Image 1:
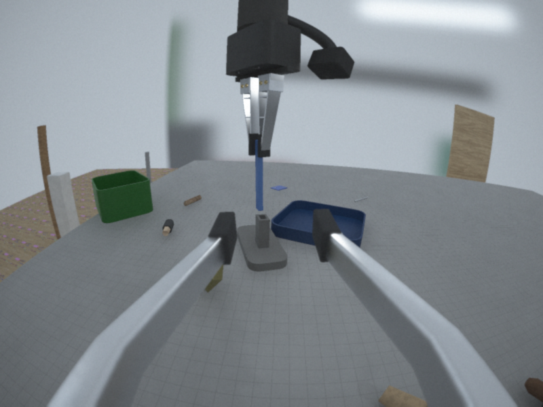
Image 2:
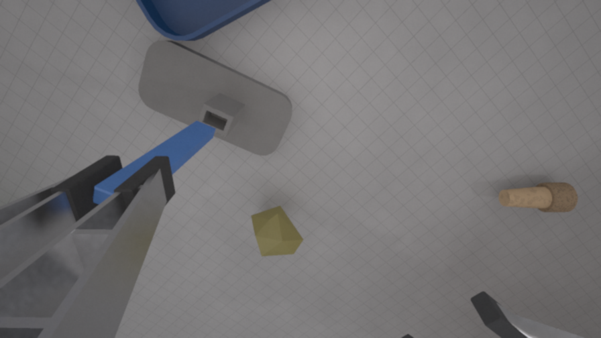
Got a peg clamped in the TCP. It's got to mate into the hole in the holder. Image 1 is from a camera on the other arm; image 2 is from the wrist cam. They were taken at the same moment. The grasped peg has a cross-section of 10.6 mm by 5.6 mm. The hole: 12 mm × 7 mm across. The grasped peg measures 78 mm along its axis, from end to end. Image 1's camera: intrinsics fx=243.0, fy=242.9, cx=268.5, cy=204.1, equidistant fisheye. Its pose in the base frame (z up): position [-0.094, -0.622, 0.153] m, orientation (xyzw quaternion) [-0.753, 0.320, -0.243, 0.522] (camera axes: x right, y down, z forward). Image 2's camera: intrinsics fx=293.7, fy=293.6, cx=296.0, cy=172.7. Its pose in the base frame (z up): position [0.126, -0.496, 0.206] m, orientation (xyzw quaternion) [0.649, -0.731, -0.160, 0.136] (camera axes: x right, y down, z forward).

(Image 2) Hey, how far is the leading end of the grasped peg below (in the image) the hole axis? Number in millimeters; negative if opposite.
+2
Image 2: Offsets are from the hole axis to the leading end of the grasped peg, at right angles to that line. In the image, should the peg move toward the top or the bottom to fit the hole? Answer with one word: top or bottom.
top
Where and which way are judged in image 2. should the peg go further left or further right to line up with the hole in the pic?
further right
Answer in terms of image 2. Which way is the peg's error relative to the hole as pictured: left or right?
Left
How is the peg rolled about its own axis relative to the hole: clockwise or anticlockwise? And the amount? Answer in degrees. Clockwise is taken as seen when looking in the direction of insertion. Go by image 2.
Anticlockwise, 2°
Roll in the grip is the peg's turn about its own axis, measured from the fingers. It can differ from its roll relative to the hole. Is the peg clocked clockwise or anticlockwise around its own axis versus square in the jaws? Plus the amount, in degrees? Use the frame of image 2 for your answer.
Clockwise, 22°
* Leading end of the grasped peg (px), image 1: (259, 209)
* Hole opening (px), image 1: (262, 216)
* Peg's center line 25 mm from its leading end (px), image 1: (259, 188)
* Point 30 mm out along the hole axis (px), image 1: (263, 191)
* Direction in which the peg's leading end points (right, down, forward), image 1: [0.00, 0.96, 0.29]
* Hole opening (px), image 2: (214, 120)
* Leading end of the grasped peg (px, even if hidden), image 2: (205, 129)
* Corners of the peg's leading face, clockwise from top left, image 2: (197, 121), (215, 128), (212, 136), (195, 129)
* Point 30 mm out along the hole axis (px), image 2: (197, 137)
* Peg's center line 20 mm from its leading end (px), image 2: (190, 140)
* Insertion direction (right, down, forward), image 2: [0.01, -0.41, 0.91]
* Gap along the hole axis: 8 mm
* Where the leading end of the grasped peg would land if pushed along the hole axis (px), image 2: (209, 124)
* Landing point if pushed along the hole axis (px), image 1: (259, 216)
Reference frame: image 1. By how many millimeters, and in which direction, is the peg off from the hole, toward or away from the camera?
1 mm away from the camera
